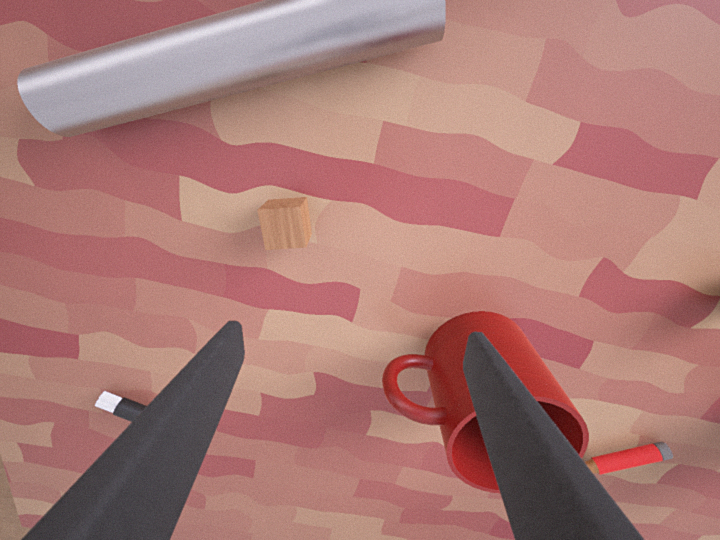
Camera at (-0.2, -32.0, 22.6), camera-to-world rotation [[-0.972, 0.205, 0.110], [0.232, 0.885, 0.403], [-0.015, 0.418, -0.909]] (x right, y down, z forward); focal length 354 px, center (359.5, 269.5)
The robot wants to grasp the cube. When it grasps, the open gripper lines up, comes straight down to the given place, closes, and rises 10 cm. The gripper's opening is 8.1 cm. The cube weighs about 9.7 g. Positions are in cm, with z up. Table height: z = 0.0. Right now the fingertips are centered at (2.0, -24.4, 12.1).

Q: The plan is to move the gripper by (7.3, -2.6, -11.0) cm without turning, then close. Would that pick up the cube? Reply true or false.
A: false
